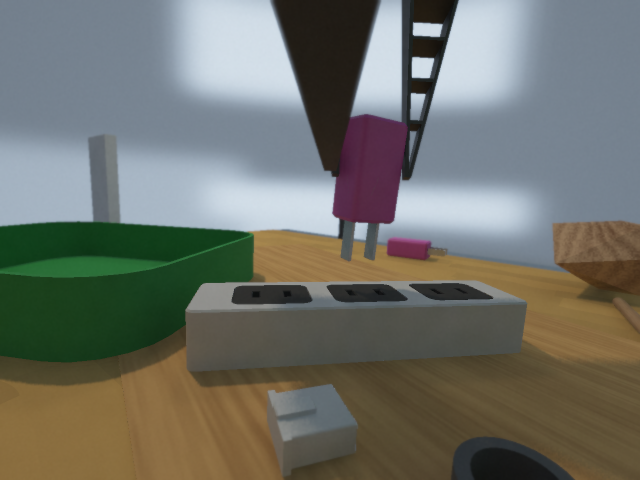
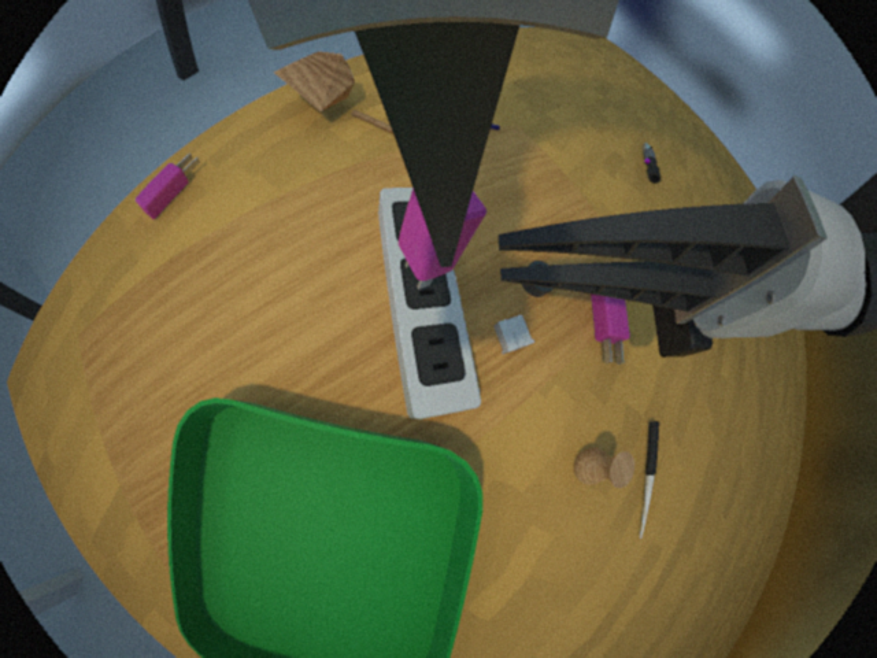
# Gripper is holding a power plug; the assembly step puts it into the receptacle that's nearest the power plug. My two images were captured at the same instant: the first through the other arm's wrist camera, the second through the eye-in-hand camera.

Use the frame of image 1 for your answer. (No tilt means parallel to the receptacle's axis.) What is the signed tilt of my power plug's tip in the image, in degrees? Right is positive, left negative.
-4°

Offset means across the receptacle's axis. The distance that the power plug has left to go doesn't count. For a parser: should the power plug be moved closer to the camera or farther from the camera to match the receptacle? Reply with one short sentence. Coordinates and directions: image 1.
It should be moved closer to the camera.

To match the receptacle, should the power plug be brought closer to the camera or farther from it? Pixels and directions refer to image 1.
Closer

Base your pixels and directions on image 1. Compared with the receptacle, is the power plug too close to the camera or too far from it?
Too far

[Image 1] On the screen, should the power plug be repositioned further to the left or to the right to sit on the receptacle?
It should be repositioned further to the right.
